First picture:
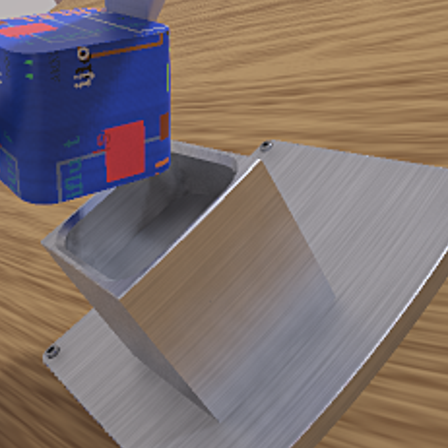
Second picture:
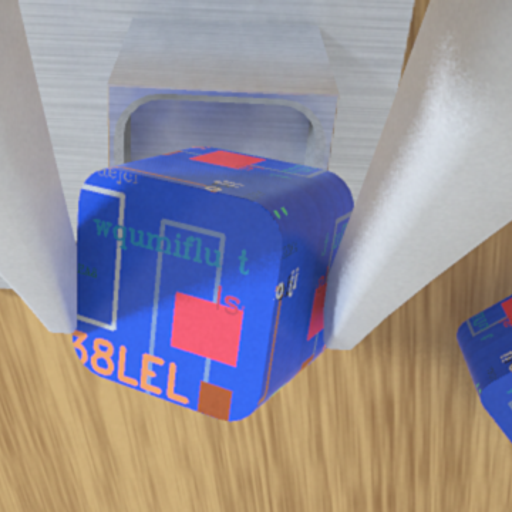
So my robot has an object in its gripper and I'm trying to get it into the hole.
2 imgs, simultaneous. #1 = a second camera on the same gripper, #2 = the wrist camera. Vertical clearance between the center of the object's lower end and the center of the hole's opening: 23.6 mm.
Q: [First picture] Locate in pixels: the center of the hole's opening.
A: (141, 204)

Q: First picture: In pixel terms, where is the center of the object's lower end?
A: (70, 159)

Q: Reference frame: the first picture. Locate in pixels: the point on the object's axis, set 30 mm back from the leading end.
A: (65, 49)

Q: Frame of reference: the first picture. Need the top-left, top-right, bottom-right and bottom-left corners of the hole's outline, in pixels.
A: (52, 237), (155, 143), (243, 164), (121, 284)

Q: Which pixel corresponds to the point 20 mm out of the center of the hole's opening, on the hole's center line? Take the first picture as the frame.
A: (103, 151)

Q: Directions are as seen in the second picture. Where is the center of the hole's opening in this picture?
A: (215, 196)

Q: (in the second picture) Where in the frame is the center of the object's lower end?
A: (251, 253)

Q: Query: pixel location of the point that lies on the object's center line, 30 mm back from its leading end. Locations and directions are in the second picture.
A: (182, 288)

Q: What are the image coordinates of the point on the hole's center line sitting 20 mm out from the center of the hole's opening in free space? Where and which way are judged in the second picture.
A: (213, 235)

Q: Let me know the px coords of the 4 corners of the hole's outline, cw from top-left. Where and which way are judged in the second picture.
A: (122, 100), (321, 109), (298, 282), (123, 272)

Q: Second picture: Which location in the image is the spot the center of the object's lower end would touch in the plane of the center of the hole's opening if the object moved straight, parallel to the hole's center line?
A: (249, 205)

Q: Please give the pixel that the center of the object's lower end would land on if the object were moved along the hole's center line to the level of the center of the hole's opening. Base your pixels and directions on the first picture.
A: (117, 222)

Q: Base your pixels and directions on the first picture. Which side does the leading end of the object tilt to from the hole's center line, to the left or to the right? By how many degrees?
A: Left, 30°

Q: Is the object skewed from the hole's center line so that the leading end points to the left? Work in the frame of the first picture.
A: Yes
